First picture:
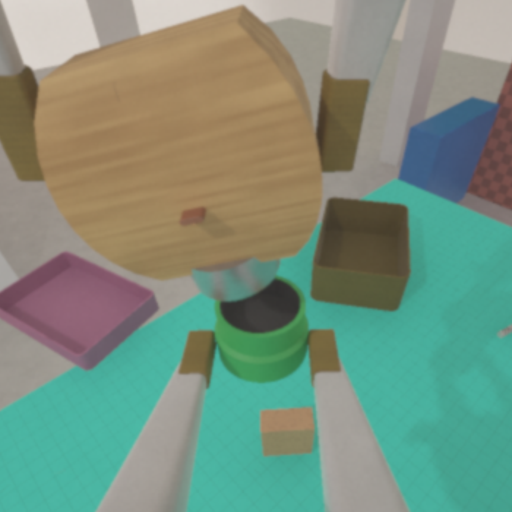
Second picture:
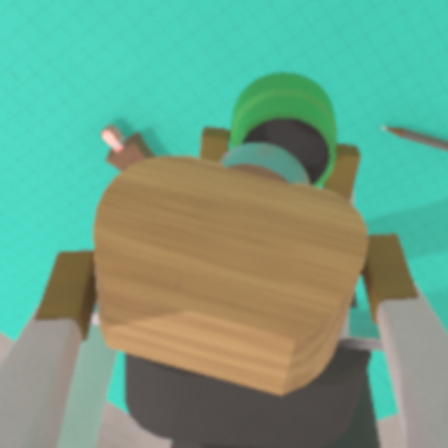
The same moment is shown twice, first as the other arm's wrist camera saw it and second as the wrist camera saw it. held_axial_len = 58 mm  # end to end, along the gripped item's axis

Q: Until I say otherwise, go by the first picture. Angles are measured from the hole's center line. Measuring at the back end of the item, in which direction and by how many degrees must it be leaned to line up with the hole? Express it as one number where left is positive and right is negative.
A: -12°
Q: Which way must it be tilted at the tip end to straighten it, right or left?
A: left
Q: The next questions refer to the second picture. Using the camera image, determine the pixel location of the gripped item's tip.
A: (263, 183)
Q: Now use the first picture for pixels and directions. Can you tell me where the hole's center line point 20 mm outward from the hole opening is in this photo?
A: (257, 253)
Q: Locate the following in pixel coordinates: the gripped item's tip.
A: (238, 271)
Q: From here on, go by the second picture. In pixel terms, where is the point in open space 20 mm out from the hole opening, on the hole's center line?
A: (285, 198)
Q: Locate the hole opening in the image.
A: (284, 157)
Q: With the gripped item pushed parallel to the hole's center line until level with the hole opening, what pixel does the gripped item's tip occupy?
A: (264, 156)
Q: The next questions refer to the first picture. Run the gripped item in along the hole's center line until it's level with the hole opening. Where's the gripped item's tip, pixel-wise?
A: (242, 303)
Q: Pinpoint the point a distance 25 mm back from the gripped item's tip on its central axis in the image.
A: (208, 197)
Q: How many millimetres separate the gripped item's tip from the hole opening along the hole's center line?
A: 13.8 mm
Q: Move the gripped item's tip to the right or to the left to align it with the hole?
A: right
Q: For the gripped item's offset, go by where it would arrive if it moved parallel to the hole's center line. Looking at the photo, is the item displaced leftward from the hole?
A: Yes
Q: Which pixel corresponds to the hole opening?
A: (260, 303)
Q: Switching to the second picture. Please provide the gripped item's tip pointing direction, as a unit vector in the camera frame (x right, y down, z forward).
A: [0.21, -0.59, 0.78]
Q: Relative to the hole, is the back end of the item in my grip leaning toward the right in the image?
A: No
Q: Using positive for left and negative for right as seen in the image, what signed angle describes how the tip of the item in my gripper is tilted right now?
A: -12°
